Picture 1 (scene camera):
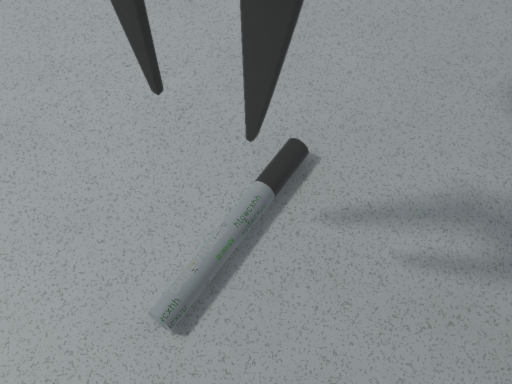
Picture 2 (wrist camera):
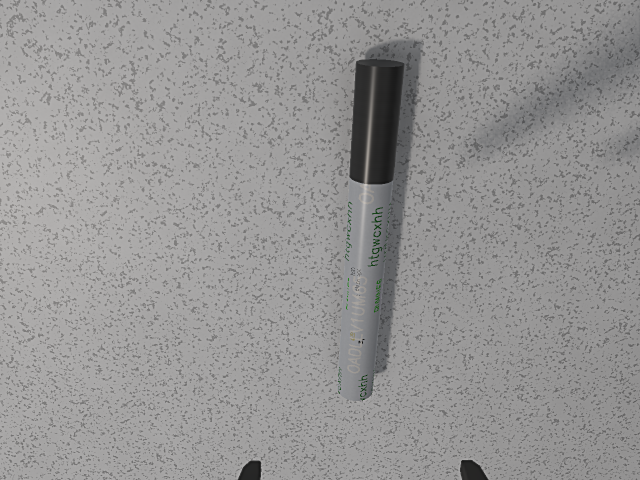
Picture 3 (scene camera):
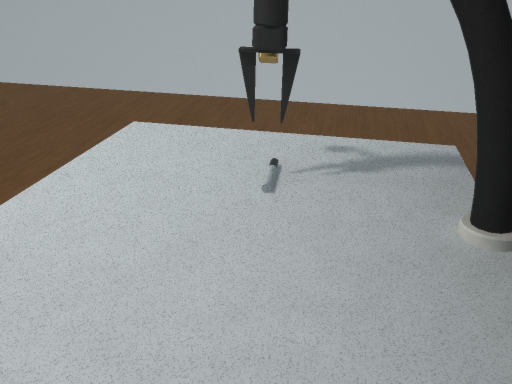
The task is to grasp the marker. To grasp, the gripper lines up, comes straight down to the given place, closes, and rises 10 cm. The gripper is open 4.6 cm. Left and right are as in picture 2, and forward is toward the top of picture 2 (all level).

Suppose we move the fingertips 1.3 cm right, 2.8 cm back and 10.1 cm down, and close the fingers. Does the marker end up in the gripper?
Yes
